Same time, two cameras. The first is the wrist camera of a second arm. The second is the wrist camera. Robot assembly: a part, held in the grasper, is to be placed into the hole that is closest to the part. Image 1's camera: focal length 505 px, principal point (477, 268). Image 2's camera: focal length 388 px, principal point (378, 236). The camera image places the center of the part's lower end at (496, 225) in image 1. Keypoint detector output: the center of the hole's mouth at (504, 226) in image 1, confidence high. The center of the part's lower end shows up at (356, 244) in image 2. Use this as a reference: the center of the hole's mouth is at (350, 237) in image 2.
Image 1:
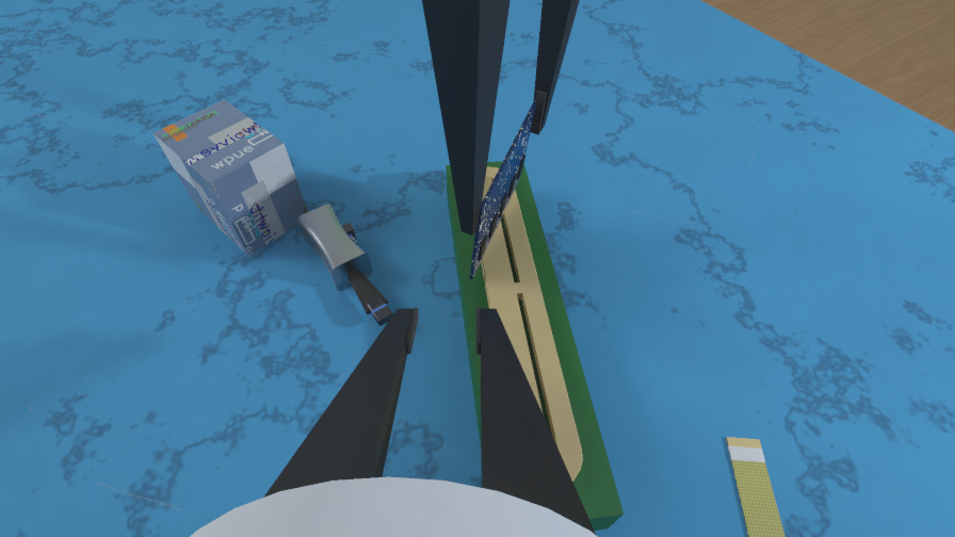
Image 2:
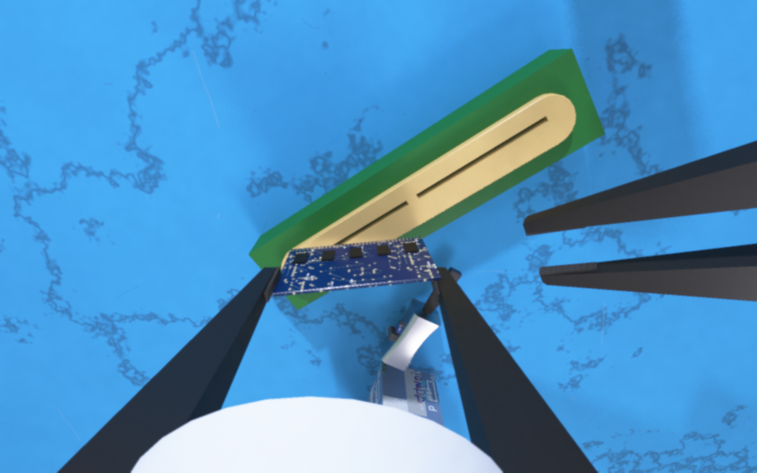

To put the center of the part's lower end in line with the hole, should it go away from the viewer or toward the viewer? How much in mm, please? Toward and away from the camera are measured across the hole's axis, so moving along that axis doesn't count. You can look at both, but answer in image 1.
1.7 mm away

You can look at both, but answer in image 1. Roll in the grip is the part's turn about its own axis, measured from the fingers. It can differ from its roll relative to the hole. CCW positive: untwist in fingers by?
-5°

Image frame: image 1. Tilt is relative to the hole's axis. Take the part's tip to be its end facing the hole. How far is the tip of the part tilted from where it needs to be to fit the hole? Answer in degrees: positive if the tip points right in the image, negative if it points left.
-4°

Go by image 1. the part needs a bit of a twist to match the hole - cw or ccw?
ccw

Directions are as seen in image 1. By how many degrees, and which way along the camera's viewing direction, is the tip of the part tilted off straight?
5° away from the camera

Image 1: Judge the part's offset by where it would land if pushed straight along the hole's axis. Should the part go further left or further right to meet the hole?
right

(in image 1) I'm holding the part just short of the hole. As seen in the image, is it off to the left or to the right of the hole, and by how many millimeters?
To the left, 4.2 mm
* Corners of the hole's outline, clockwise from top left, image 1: (491, 178), (496, 178), (520, 281), (514, 282)
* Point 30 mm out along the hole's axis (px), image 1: (508, 182)
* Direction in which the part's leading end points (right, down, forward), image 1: [-0.08, 0.54, 0.84]
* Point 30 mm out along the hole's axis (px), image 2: (347, 263)
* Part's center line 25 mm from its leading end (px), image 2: (356, 262)
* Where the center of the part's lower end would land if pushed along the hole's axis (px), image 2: (356, 242)
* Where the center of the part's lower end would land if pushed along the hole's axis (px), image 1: (496, 227)
